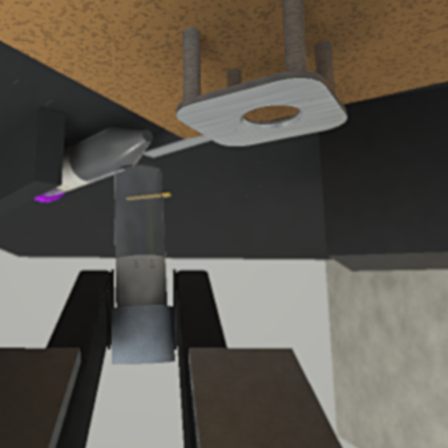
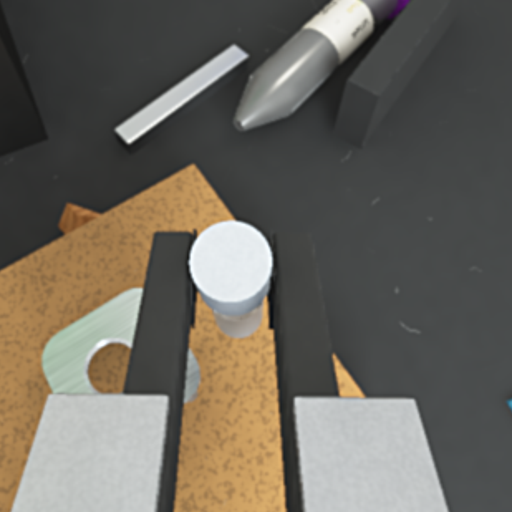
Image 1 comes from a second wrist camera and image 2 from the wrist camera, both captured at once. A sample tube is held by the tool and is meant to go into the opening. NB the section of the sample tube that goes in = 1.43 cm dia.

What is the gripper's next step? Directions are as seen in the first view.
Swing the sample tube's tail end 3 deg to the left and 5 deg further from the camera, pivoting on its tip. Move the sample tube 39 mm to the right and 9 mm nearer to the camera. Then push it straight in.
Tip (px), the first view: (137, 171)
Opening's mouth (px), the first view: (271, 117)
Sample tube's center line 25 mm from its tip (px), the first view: (140, 252)
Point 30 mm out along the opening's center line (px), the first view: (276, 223)
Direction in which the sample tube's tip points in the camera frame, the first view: [-0.04, -0.96, 0.28]
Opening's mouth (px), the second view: (112, 367)
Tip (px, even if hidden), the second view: (238, 313)
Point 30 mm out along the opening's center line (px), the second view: (91, 341)
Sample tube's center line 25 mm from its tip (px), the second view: (235, 293)
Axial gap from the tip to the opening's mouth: 12 mm
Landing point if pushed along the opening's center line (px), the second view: (238, 324)
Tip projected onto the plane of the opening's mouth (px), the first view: (138, 134)
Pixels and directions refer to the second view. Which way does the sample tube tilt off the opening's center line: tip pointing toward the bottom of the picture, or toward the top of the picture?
Up
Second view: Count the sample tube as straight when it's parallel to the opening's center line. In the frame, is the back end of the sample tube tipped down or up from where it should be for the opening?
down
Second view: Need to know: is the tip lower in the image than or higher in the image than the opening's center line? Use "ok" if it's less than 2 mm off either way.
Higher
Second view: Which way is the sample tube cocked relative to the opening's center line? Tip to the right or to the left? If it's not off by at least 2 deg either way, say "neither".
Right
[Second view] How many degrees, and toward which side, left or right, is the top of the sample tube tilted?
3 degrees, left
